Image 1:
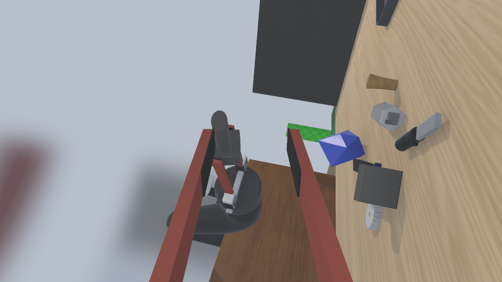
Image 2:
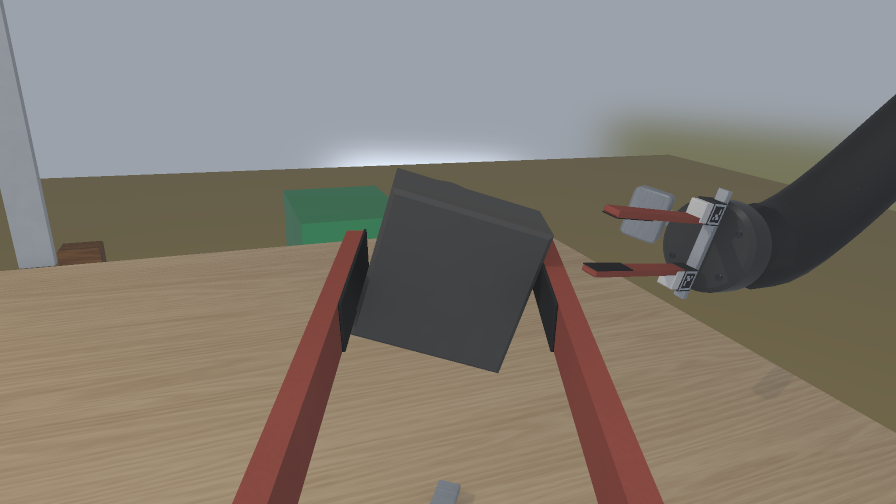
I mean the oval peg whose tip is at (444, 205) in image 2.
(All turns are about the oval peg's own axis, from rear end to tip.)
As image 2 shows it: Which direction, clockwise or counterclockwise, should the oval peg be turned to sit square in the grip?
counterclockwise

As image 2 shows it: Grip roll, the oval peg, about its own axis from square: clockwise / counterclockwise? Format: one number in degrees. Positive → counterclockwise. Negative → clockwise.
-17.6

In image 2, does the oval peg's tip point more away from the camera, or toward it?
away
